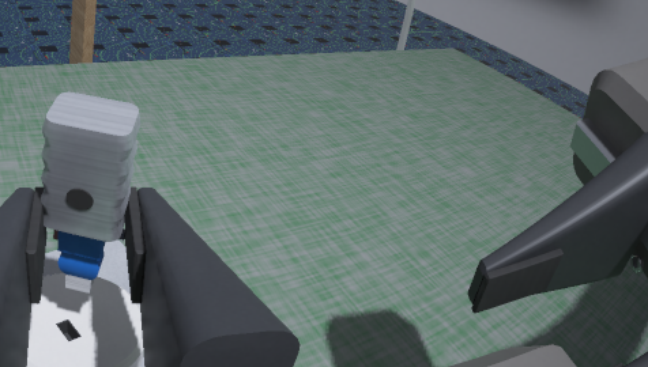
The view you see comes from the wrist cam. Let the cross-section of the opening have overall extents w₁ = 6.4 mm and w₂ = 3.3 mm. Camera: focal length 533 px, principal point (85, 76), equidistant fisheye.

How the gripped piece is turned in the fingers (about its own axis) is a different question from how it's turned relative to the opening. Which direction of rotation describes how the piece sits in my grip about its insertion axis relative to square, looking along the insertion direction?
Clockwise

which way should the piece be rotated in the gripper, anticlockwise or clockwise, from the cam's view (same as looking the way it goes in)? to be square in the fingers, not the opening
anticlockwise

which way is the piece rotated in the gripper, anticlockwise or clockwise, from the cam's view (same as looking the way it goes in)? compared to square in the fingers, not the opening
clockwise

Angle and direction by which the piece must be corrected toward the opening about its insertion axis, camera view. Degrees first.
44° clockwise

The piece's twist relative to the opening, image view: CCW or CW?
CCW

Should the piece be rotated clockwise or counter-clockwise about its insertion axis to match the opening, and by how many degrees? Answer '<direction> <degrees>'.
clockwise 44

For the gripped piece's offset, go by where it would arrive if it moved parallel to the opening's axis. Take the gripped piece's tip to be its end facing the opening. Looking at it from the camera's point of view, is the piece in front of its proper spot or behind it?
behind

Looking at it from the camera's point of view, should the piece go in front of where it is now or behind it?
front

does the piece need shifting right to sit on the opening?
no

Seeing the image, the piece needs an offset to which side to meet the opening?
The left

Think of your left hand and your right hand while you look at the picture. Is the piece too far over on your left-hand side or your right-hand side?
It's too far over on the right-hand side.

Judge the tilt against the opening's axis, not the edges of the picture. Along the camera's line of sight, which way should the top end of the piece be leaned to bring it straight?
Away from the camera

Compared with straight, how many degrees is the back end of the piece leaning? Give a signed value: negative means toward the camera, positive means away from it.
-6°
